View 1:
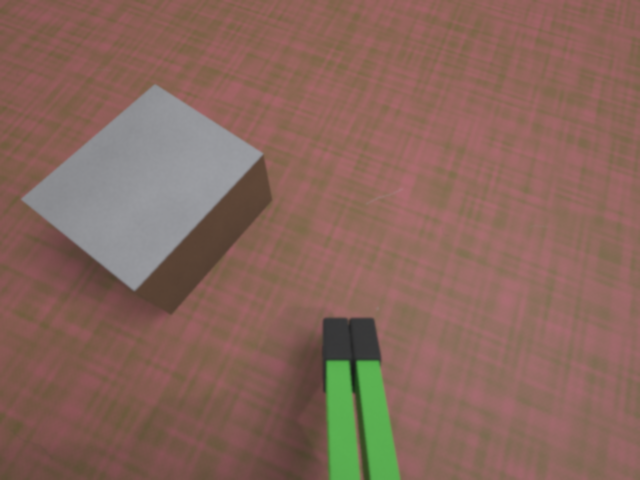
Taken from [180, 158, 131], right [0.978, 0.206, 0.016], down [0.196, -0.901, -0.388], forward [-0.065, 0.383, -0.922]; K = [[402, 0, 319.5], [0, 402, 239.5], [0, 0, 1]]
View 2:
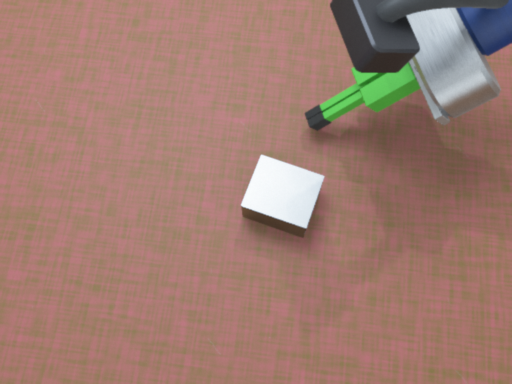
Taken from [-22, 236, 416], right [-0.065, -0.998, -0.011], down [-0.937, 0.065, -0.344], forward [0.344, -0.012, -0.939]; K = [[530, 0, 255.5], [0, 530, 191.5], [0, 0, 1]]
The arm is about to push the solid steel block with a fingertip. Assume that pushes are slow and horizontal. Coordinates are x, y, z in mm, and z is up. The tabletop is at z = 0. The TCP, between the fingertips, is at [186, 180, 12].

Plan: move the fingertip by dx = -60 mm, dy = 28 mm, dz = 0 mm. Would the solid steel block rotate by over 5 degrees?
No
